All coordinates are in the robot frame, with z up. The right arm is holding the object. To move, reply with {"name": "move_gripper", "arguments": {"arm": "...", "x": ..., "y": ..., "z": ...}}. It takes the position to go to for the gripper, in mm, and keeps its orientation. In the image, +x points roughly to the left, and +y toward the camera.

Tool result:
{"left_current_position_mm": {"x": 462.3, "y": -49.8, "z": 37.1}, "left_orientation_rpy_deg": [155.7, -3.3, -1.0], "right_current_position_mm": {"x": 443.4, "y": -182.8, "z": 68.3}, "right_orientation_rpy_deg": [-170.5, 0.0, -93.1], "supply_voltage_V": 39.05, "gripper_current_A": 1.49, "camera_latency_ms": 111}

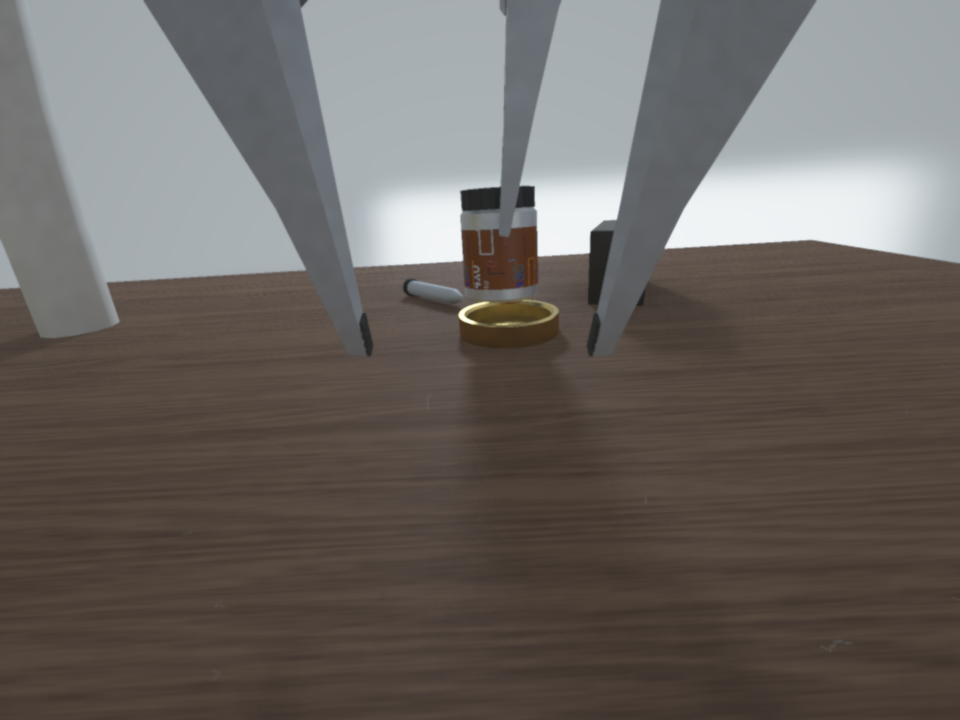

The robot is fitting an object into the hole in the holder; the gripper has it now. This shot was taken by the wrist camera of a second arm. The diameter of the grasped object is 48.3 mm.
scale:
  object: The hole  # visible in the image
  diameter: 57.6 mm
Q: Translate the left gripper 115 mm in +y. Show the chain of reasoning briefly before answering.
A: Now at {"x": 462.3, "y": -49.8, "z": 37.1}
Move by {"x": 0.0, "y": 115.0, "z": 0.0}
x: 462.3 + 0.0 = 462.3
y: -49.8 + 115.0 = 65.2
z: 37.1 + 0.0 = 37.1
Answer: {"name": "move_gripper", "arguments": {"arm": "left", "x": 462.3, "y": 65.2, "z": 37.1}}
